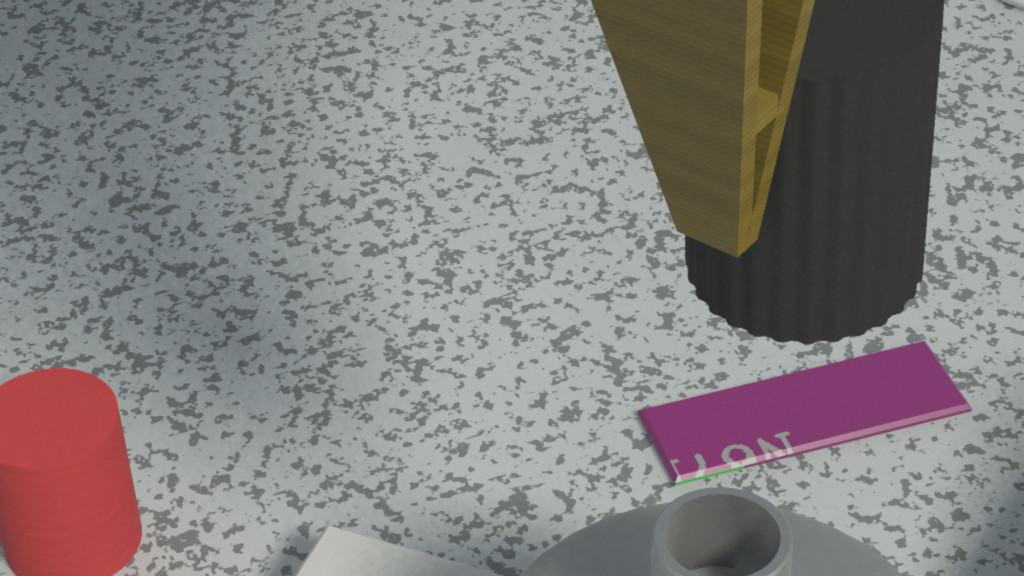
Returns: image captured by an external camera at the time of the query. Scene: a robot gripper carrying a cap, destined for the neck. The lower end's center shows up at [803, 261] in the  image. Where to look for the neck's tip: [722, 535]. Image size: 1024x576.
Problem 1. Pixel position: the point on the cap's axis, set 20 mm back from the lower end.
[809, 73]
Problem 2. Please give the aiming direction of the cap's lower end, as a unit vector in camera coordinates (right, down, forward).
[0.07, 0.73, 0.68]
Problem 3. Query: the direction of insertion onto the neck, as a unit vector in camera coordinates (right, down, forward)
[0.03, 0.76, 0.65]
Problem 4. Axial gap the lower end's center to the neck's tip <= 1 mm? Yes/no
no
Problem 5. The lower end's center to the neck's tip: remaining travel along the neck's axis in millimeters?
37.5 mm
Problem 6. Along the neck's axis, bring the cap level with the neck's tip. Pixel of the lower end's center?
[782, 562]
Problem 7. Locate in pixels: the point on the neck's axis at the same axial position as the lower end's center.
[736, 235]
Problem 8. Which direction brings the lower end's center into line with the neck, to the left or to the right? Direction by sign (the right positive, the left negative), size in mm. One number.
-5.8
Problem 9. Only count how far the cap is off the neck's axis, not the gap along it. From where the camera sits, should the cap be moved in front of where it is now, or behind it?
behind
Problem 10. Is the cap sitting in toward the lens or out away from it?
in
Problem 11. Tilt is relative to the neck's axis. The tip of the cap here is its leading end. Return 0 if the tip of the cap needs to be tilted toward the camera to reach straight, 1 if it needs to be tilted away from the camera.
0
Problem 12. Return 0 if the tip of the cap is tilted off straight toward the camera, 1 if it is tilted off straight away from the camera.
1
